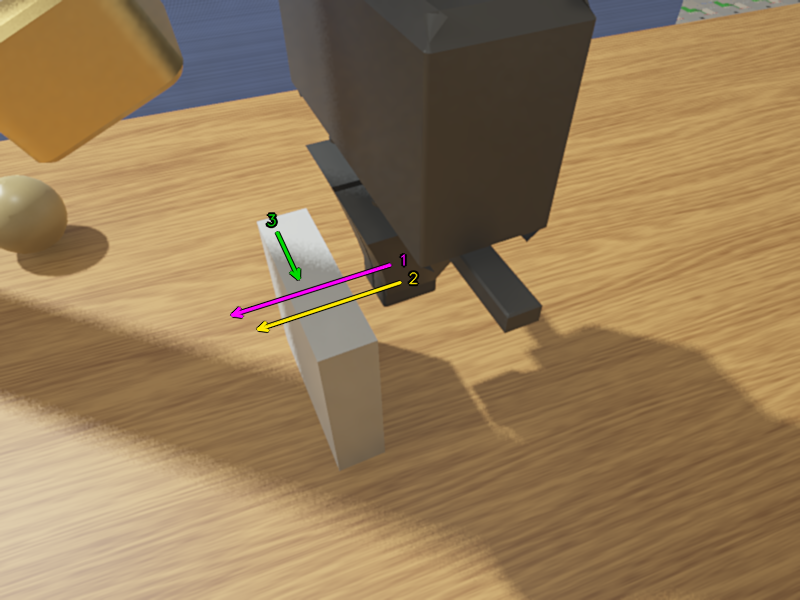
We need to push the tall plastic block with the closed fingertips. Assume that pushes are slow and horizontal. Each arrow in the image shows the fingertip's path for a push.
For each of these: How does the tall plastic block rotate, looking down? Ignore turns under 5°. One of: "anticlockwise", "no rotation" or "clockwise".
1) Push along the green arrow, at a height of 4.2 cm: no rotation
